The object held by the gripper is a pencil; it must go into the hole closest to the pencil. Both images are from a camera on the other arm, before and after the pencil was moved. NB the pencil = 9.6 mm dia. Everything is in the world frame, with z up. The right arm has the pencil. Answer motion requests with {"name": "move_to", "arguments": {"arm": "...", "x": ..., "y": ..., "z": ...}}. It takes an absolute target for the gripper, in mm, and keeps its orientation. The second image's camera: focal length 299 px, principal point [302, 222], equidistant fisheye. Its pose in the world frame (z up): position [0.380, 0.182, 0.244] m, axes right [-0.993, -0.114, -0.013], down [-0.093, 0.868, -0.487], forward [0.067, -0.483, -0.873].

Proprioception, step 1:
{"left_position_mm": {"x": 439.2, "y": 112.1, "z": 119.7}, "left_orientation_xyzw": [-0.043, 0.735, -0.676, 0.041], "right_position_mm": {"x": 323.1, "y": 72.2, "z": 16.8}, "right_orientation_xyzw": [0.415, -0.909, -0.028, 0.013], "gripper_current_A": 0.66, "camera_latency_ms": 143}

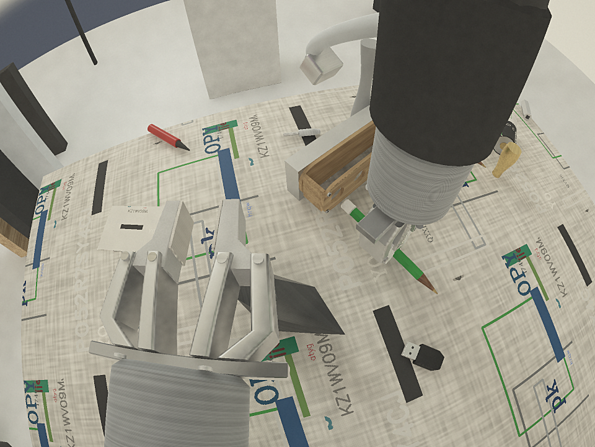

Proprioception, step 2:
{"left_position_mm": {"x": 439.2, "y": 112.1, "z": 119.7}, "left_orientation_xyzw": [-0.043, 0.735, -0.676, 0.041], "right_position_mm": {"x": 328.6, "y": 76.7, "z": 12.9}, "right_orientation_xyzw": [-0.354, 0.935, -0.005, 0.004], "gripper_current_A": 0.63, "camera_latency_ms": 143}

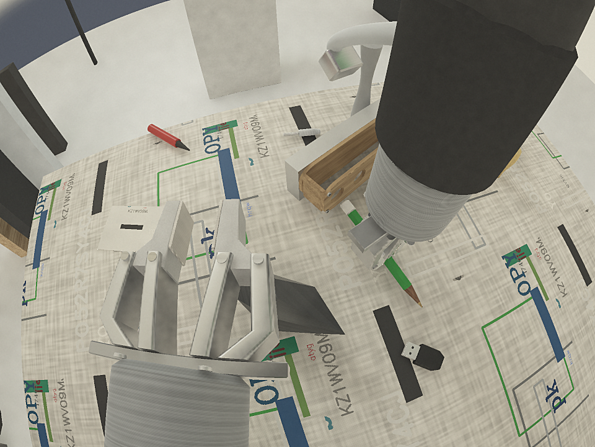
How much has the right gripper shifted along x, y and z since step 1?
{"x": 5.5, "y": 4.5, "z": -3.9}
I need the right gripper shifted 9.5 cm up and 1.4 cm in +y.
{"name": "move_to", "arguments": {"arm": "right", "x": 328.6, "y": 90.7, "z": 107.9}}
